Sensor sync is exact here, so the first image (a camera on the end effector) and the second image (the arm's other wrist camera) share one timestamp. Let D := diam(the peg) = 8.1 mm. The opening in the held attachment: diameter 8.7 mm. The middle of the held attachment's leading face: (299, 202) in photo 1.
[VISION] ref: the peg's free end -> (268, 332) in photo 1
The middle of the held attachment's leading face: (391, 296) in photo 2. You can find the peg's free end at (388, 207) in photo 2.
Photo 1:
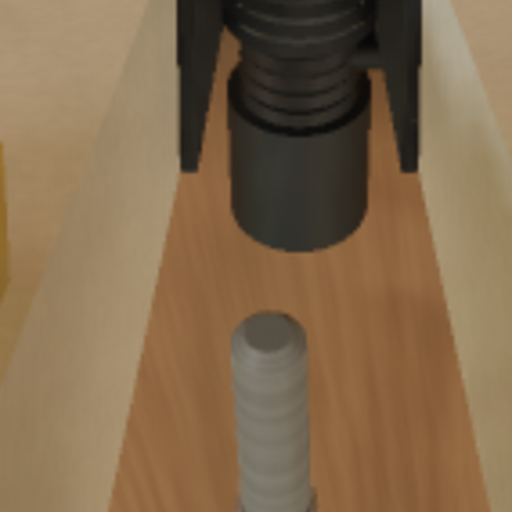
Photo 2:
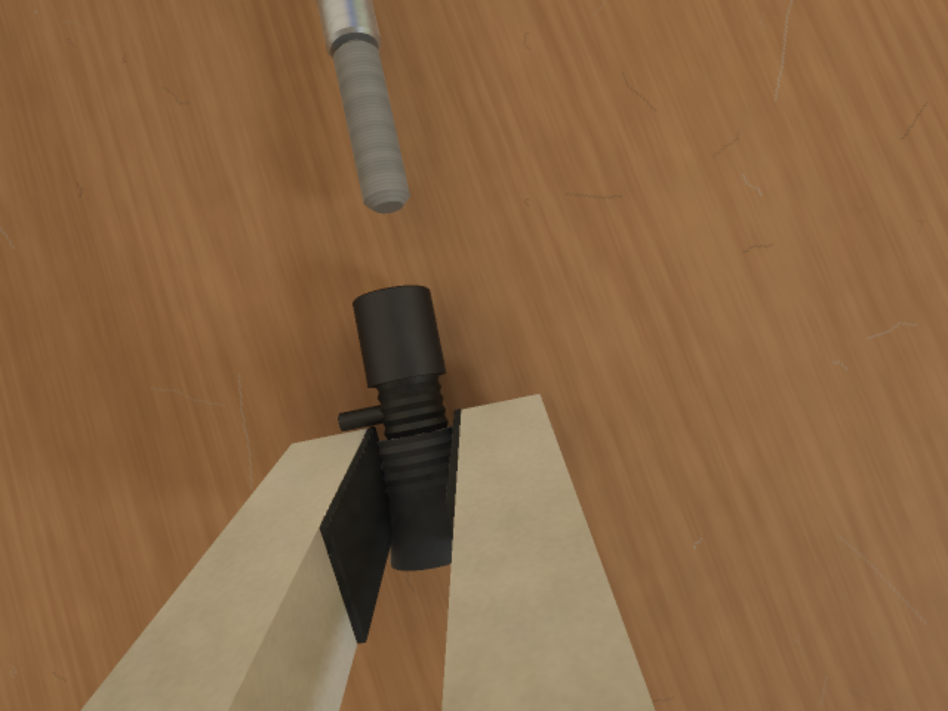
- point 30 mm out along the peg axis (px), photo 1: (257, 113)
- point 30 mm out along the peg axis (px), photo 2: (425, 378)
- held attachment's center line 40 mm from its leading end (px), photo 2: (434, 522)
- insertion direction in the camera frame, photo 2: [-0.22, -0.97, 0.09]
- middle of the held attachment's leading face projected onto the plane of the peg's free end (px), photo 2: (375, 221)
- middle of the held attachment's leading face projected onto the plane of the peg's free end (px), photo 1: (301, 296)
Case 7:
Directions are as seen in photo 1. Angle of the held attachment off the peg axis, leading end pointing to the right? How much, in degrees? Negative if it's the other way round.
-1
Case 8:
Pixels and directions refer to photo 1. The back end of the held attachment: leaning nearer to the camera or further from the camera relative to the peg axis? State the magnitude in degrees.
0 degrees
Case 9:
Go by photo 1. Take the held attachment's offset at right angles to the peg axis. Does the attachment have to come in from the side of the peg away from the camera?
Yes
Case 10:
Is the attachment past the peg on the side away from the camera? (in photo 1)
Yes
